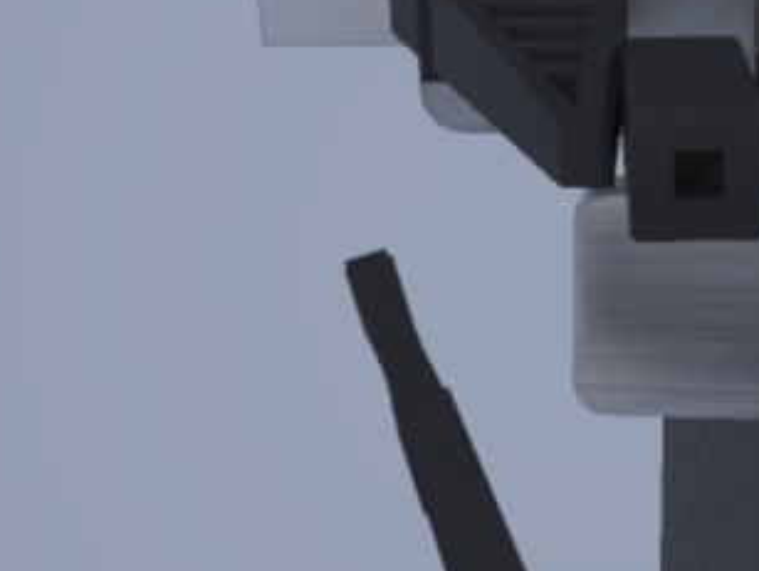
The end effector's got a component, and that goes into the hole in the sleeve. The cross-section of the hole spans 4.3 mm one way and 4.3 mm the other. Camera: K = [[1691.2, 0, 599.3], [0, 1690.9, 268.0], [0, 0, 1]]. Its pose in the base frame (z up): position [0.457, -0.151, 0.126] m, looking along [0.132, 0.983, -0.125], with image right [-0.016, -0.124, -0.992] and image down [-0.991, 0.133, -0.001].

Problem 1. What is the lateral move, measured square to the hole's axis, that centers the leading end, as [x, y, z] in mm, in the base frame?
[6.6, -6.8, -28.2]
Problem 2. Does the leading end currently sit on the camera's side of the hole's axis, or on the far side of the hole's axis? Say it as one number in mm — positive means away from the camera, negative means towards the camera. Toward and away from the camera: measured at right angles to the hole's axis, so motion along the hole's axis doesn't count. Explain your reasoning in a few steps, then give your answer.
Leading end at [370, 273], hole at [698, 174]
Gap along the axis ≈ 3.7 mm
Pushed straight in, it lands at [375, 259]
Its miss has a component of 112.3 px away from the camera
Scale that way ≈ 10.77 px/mm
Offset = 112.3 / 10.77 = 10.4 mm
So: 10.4
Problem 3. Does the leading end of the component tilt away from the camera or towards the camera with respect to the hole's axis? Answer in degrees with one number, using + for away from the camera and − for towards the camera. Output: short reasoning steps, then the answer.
If it were straight, the component would be seen about 21° from end-on
It's seen about 20° from end-on
Its rear end leans 21 - 20 = 1° towards the camera, so its leading end points away from the camera
So: 1
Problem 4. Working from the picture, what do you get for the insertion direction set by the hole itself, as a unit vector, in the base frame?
[0.45, 0.88, -0.11]
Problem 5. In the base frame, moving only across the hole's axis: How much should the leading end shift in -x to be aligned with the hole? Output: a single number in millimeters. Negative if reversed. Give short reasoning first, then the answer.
Move right ≈ 27.8 mm, along [-0.10, -0.07, -0.99]
Move away from the camera ≈ -10.4 mm, along [-0.89, 0.46, 0.05]
x: 27.8 × -0.1 + -10.4 × -0.89 = 6.5 mm
So: -6.5
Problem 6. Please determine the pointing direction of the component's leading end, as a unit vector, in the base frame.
[0.44, 0.89, 0.12]
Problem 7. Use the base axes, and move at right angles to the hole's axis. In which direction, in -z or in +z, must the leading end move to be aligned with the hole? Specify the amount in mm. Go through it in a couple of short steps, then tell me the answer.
Move right ≈ 27.8 mm, along [-0.10, -0.07, -0.99]
Move away from the camera ≈ -10.4 mm, along [-0.89, 0.46, 0.05]
z: 27.8 × -0.99 + -10.4 × 0.05 = -28.0 mm
So: -z, 28.0 mm
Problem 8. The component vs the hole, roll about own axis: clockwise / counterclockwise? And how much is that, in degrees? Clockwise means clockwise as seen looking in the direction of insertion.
counterclockwise, 14°
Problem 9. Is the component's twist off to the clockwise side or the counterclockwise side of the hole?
counterclockwise
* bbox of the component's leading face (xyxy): [343, 247, 397, 299]
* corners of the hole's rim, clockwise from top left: [674, 151], [723, 151], [722, 197], [674, 198]
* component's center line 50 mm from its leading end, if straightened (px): [270, 555]
